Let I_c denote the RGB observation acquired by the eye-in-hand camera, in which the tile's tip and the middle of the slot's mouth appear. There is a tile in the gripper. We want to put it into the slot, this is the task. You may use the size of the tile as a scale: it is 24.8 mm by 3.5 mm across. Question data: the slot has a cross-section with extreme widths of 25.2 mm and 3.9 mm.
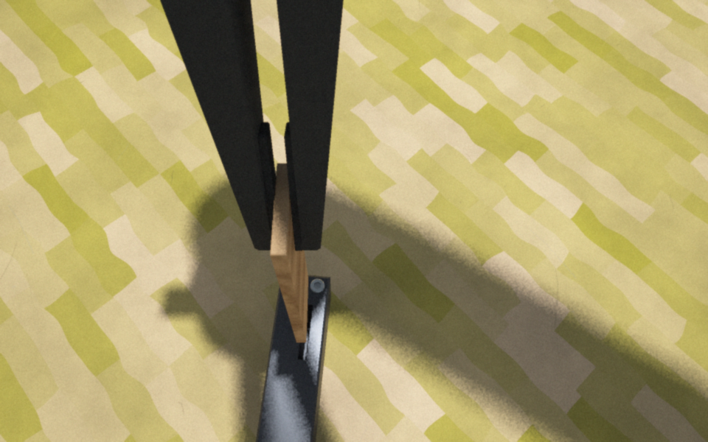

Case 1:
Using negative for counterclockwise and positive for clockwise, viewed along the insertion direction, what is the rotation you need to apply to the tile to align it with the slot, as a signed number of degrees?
+6°
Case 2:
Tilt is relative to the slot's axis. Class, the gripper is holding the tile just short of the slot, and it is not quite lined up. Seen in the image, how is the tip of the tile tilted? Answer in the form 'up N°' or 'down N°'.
down 5°
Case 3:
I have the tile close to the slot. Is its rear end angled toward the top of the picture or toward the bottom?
Top
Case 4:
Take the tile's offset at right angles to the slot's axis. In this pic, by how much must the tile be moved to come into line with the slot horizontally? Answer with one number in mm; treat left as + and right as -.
+1.5 mm
